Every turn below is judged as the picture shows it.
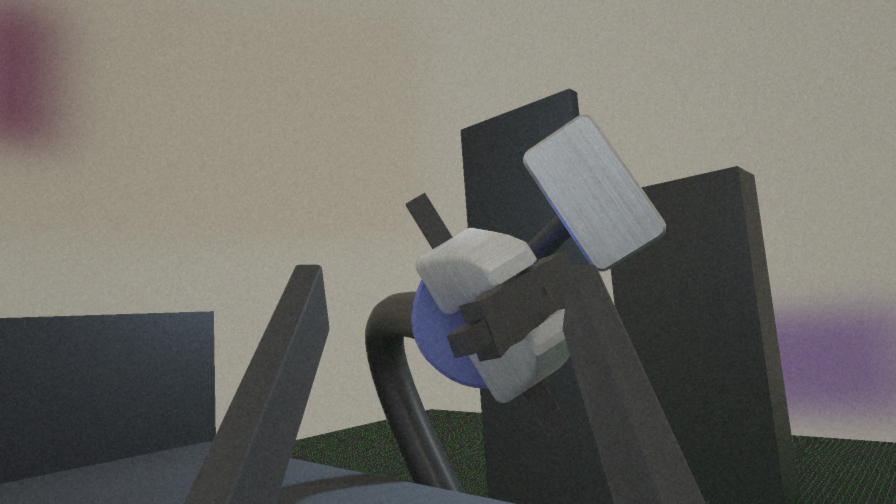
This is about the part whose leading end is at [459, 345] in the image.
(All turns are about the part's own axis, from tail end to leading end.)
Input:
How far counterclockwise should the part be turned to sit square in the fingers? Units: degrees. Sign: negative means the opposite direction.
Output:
13.5
